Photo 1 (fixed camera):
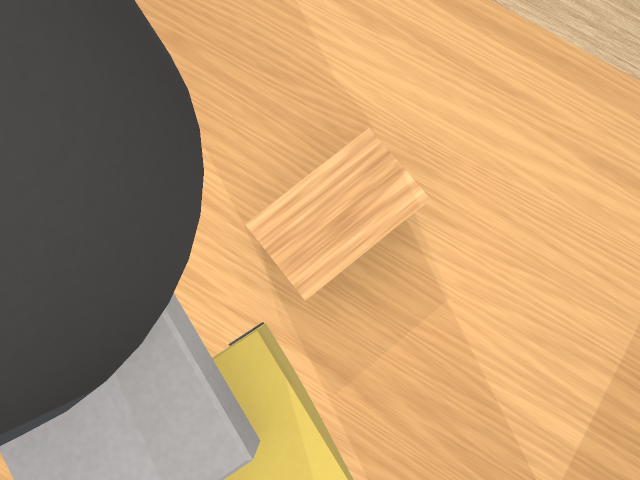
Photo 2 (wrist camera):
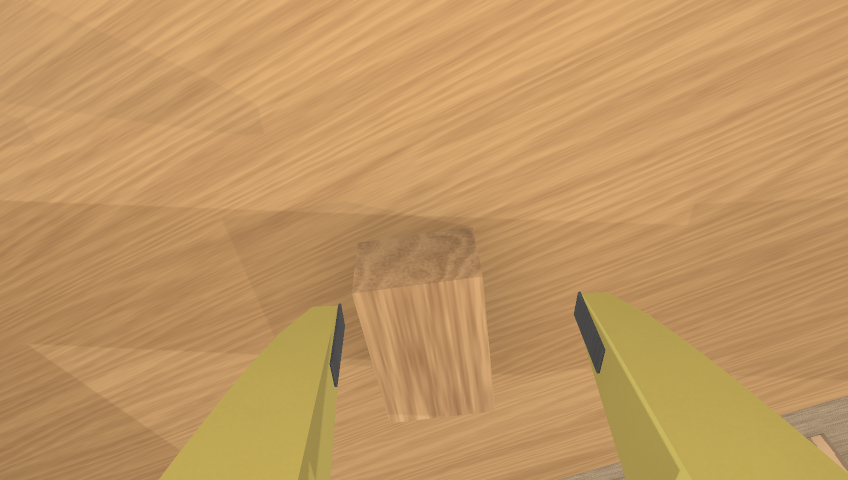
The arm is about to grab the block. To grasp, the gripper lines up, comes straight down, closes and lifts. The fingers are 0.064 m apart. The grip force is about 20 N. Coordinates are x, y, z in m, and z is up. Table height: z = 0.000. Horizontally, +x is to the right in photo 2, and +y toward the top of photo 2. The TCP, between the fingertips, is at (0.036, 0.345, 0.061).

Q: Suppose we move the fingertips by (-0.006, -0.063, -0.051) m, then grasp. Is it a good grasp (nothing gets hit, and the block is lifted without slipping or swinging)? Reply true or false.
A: true

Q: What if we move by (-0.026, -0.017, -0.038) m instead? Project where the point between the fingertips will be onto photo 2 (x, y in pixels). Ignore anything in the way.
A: (375, 270)

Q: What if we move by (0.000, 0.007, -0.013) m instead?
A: (456, 259)

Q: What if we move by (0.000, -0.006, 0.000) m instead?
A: (458, 323)

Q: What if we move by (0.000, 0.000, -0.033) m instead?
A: (450, 240)
